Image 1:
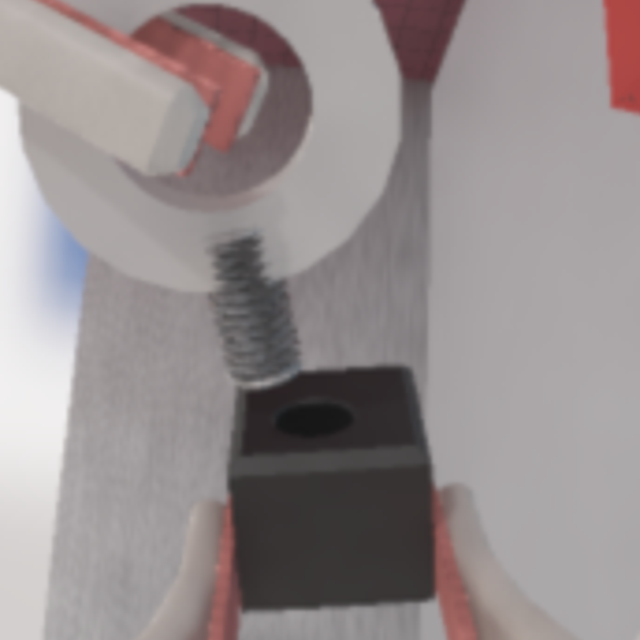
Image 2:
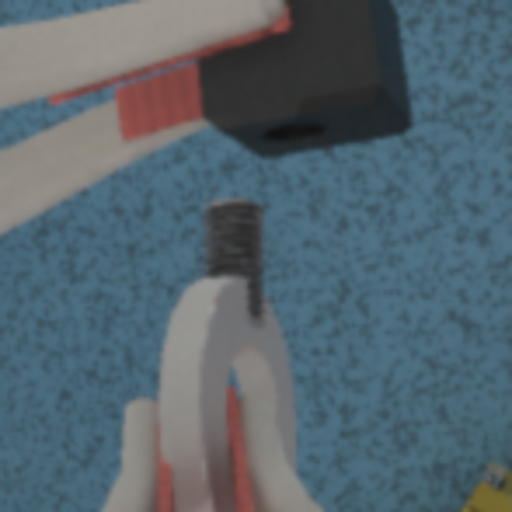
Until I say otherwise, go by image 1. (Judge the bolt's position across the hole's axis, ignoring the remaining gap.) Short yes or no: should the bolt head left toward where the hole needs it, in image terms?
No

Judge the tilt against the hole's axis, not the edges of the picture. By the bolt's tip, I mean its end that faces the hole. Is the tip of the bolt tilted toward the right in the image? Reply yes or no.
yes

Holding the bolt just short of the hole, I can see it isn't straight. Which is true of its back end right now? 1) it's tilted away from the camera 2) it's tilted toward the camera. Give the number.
2

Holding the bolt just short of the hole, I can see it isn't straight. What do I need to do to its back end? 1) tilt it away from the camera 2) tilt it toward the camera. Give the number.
1

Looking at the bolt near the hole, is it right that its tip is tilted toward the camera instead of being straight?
No

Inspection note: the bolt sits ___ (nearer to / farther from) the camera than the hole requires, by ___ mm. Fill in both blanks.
Nearer to, 7.7 mm

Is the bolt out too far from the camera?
No
